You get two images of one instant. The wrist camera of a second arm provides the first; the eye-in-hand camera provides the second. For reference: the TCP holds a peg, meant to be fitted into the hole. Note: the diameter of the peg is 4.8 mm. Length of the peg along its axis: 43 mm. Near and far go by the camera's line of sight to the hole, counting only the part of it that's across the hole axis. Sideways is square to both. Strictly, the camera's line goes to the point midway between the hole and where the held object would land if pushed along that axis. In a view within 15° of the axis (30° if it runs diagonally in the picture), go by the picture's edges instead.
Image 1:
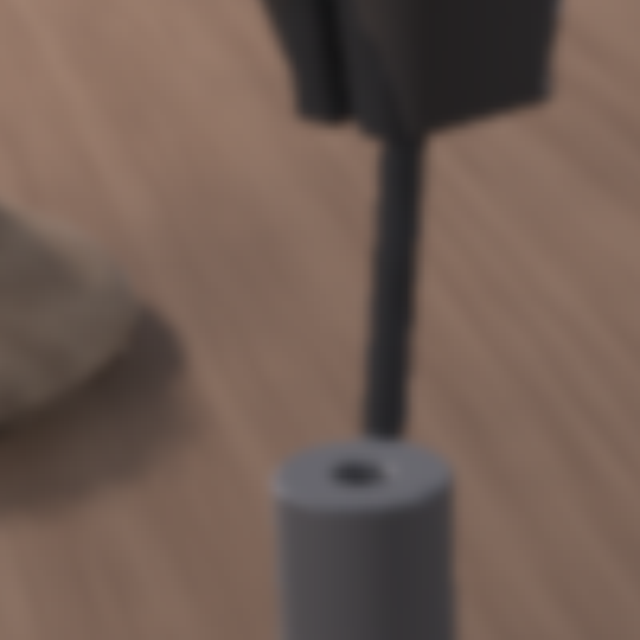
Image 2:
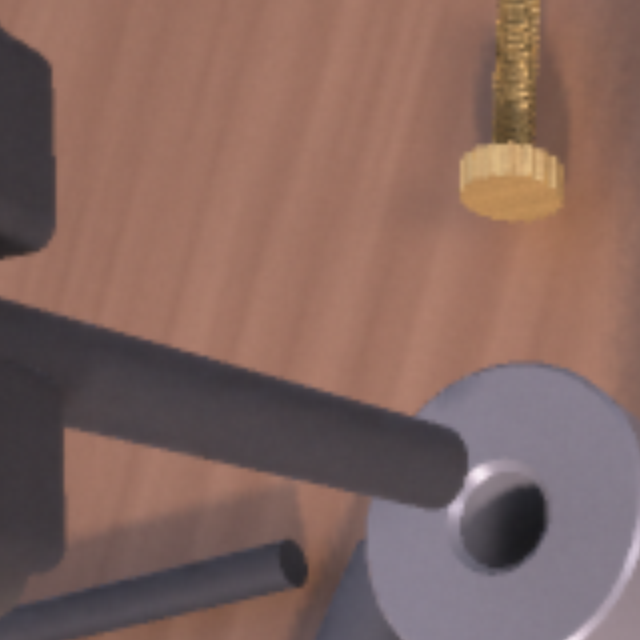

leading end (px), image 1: (383, 435)
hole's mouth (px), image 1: (362, 472)
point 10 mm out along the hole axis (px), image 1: (358, 381)
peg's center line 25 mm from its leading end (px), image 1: (400, 191)
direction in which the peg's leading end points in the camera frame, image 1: [-0.05, 0.96, 0.27]
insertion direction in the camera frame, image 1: [0.06, 0.90, 0.43]
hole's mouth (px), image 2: (498, 517)
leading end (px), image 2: (435, 467)
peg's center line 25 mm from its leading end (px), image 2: (71, 374)
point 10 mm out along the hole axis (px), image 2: (407, 466)
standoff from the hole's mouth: 4.3 mm
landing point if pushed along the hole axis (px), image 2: (473, 489)
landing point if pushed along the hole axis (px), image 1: (385, 474)
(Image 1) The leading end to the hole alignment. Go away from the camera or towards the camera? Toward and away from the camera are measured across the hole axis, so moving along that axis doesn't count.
away
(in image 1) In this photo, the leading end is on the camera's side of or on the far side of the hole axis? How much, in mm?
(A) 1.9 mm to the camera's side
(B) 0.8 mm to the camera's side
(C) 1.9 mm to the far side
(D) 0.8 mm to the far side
B
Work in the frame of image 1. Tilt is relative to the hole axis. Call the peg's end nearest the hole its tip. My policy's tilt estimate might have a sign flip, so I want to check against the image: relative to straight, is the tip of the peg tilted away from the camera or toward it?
The tip is tilted toward the camera.
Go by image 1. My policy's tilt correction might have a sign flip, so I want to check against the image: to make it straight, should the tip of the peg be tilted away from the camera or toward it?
The tip should be tilted away from the camera.
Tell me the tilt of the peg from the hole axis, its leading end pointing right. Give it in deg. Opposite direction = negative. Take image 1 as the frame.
-6
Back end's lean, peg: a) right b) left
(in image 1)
a
